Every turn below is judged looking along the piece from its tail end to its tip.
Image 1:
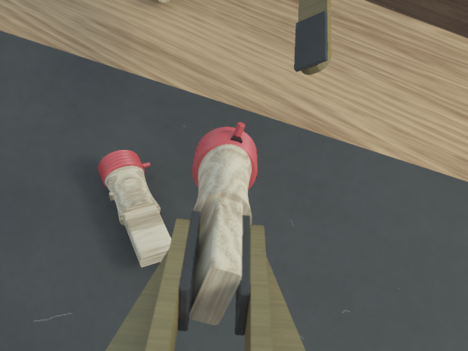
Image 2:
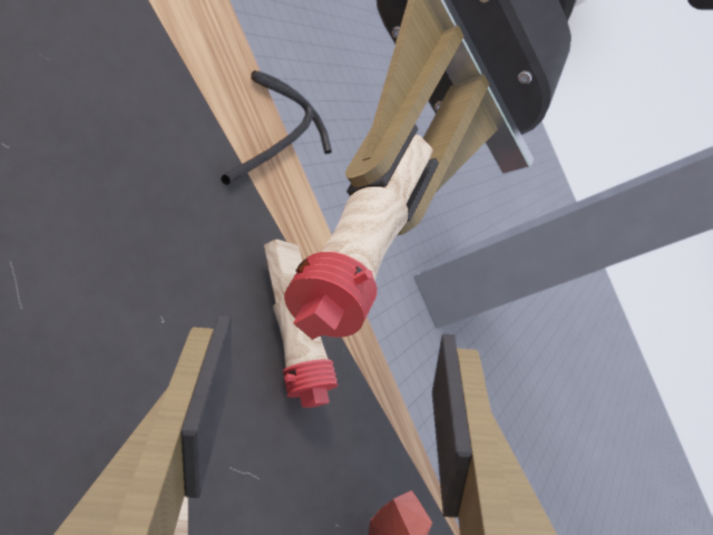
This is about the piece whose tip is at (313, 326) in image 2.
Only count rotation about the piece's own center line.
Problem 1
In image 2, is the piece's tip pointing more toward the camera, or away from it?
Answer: toward
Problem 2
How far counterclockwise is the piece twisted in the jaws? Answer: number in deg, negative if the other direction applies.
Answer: -15
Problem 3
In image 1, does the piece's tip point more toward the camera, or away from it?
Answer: away
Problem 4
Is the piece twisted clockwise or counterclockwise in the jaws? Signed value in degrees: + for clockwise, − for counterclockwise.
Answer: 15
